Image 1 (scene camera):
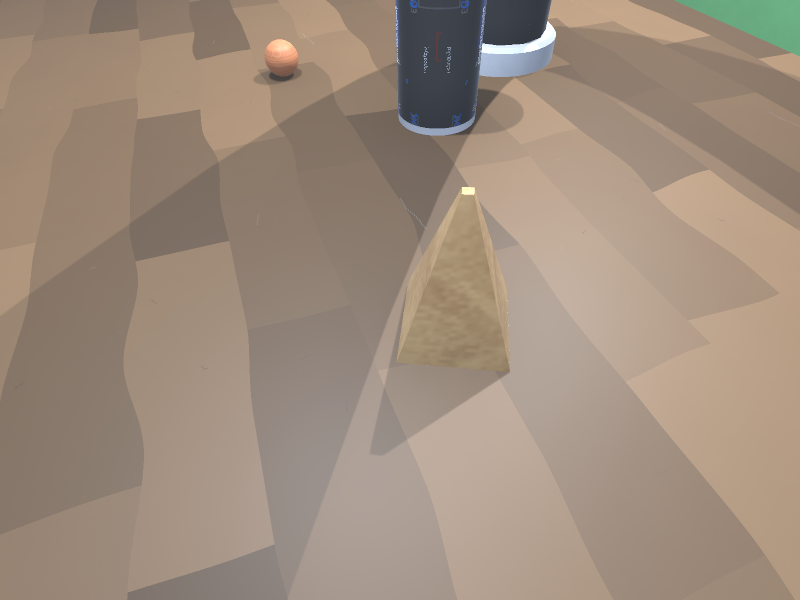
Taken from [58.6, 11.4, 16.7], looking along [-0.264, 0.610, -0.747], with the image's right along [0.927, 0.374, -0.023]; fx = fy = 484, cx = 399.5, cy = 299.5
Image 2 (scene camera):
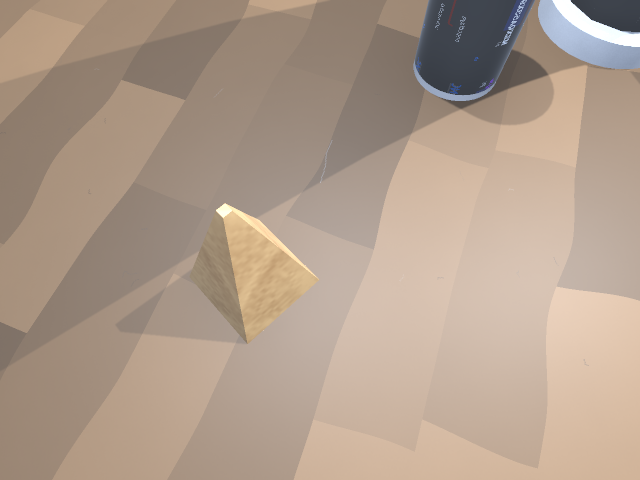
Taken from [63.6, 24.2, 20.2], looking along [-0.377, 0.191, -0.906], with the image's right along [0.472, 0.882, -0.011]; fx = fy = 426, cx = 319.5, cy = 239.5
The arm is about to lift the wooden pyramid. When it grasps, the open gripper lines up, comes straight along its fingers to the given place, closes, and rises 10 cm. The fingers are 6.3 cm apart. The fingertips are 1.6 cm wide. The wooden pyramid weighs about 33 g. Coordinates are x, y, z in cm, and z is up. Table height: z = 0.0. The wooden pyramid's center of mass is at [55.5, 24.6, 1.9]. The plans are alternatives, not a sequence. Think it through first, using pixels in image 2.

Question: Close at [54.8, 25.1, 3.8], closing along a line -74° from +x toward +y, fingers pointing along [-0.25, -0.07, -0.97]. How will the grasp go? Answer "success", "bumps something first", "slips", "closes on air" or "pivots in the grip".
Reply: Open fingertips: [186, 276] and [300, 185]
Their height above the table: 3.8 cm
Way in: clear.
The fingers overlap it by 3.2 cm from their tips.
Width at the pads: 2.4 cm
Once gripped, the pads press on it about 15° from head-on.
Weight: about 33 g
Center of mass: [247, 264]
The pads can hold that.
Answer: success

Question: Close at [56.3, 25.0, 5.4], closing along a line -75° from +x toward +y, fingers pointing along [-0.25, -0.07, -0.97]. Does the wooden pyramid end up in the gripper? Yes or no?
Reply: Open fingertips: [183, 296] and [312, 194]
Their height above the table: 5.4 cm
Way in: clear.
The fingers overlap it by 1.0 cm from their tips.
Width at the pads: 1.3 cm
Once gripped, the pads press on it about 20° from head-on.
Weight: about 33 g
Center of mass: [247, 264]
The pads can hold that.
Answer: Yes

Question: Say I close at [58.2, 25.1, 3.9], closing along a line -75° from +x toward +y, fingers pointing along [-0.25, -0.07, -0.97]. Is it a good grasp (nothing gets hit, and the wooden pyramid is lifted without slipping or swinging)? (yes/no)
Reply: Open fingertips: [216, 350] and [336, 246]
Their height above the table: 3.9 cm
Way in: clear.
Between the pads: nothing. They close 1.0 cm to the side of it.
Answer: no

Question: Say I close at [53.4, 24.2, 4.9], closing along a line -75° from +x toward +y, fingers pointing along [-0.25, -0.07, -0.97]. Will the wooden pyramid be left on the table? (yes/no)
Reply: Open fingertips: [143, 246] and [266, 156]
Their height above the table: 4.9 cm
Way in: clear.
Between the pads: nothing. They close 0.4 cm to the side of it.
Answer: yes
